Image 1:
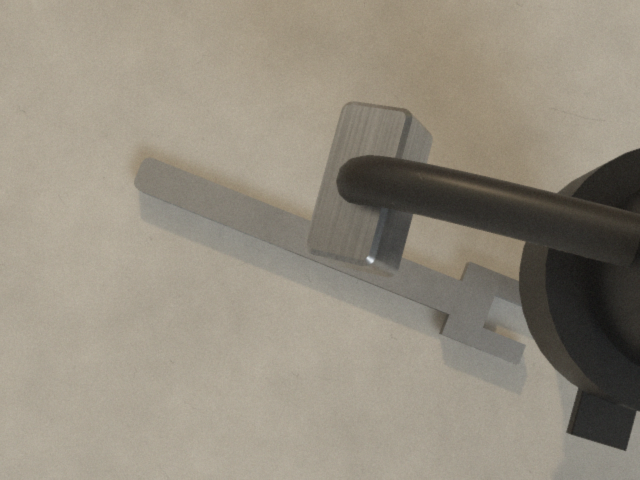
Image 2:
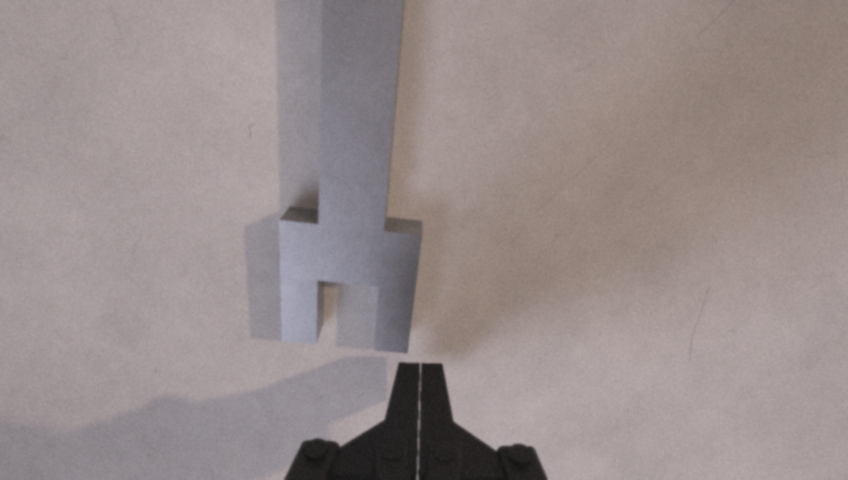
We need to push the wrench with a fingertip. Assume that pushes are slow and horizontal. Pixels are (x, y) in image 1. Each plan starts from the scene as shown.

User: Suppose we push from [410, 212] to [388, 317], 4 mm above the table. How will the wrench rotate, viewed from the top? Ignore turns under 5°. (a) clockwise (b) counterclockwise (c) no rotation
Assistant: a

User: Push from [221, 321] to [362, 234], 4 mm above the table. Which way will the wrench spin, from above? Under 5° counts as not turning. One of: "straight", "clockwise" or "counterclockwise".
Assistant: clockwise

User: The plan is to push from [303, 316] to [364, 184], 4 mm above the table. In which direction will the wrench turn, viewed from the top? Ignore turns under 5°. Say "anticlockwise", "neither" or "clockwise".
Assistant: clockwise

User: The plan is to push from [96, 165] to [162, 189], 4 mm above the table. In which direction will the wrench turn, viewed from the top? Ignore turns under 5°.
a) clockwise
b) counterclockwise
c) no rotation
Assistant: c

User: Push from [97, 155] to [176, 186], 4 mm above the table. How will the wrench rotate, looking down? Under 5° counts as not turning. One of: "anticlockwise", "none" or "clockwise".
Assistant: none

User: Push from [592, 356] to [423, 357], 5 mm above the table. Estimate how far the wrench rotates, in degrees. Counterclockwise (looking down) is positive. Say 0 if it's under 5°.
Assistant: -14

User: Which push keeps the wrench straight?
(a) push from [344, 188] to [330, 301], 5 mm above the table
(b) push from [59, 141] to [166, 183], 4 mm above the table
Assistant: (b)

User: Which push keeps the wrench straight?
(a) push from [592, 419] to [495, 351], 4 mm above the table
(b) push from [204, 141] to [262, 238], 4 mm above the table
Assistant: (a)
